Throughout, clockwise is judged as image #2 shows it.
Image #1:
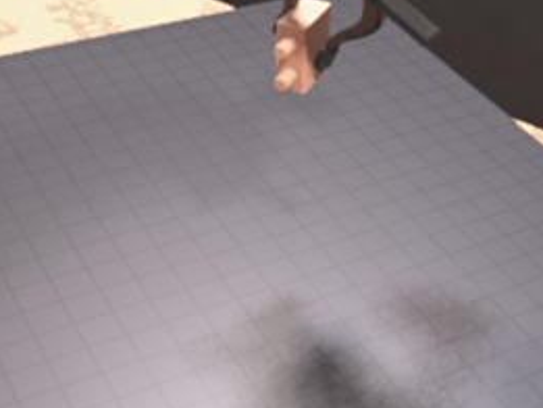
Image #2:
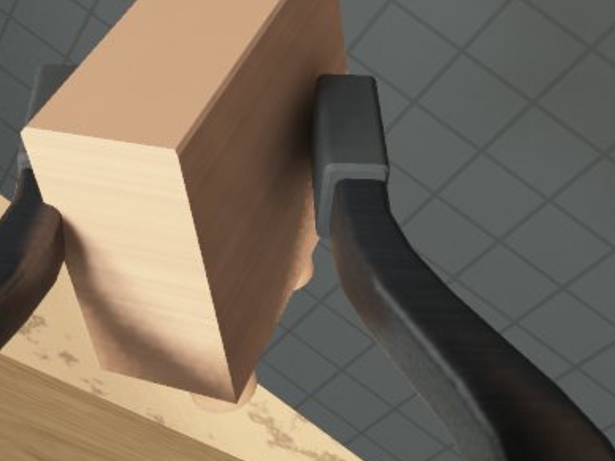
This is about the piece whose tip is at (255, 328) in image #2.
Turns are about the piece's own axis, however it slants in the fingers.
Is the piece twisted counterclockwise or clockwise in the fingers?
Clockwise
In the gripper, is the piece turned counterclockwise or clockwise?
Clockwise
